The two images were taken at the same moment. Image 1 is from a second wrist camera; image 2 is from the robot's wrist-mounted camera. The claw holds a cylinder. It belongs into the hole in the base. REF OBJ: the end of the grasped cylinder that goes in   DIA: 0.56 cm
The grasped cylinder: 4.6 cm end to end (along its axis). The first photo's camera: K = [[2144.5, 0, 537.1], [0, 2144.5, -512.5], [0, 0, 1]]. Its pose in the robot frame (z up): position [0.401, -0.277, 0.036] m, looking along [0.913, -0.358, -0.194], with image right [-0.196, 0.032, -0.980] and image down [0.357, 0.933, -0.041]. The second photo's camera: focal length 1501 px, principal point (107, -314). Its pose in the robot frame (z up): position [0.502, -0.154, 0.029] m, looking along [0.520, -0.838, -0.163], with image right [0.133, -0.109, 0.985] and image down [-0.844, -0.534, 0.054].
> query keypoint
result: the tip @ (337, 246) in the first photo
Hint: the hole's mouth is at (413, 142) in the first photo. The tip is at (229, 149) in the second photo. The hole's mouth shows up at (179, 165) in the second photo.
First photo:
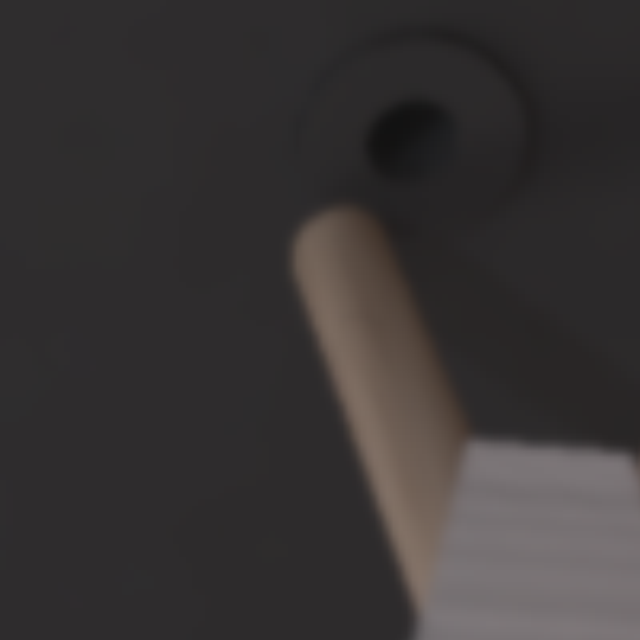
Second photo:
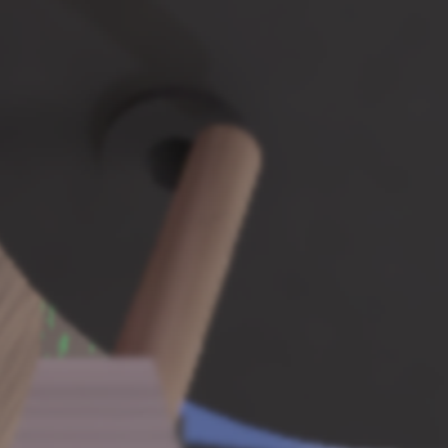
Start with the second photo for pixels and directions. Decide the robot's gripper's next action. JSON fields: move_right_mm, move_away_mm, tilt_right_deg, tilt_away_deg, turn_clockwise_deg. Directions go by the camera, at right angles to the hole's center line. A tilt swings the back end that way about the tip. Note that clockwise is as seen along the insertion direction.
{"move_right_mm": -3.9, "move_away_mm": 5.4, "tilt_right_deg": 7, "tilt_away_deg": -5, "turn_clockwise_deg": 0}
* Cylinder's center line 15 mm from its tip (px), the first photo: (400, 404)
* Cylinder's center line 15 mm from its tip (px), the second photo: (182, 279)
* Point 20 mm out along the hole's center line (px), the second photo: (145, 333)
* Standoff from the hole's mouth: 3.4 mm
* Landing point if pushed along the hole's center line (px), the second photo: (232, 124)
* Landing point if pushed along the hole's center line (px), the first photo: (332, 212)
